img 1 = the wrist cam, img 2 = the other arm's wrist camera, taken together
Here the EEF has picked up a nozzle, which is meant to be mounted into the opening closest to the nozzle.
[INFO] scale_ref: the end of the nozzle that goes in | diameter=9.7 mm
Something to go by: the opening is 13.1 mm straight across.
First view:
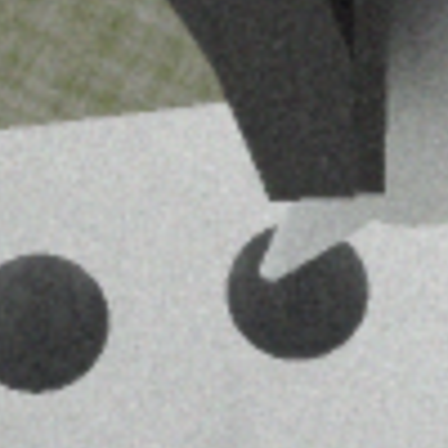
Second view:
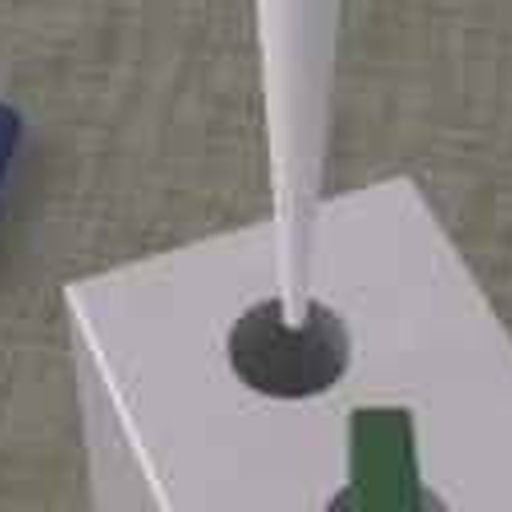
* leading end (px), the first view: (271, 269)
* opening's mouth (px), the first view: (297, 291)
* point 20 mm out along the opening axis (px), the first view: (288, 230)
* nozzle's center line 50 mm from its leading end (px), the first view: (394, 129)
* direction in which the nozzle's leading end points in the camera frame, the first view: [-0.20, 0.12, 0.97]
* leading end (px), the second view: (294, 321)
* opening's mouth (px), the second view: (289, 346)
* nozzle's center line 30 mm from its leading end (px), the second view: (297, 68)
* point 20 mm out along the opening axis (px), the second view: (290, 222)
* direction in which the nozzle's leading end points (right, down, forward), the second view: [-0.01, 0.83, 0.56]
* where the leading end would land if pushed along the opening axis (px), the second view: (294, 362)
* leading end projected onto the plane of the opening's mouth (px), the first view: (275, 289)
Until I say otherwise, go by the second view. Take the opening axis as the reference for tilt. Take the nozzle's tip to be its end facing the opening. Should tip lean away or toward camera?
away
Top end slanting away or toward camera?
away
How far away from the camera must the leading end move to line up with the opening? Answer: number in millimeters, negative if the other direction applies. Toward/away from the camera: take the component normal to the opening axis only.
2
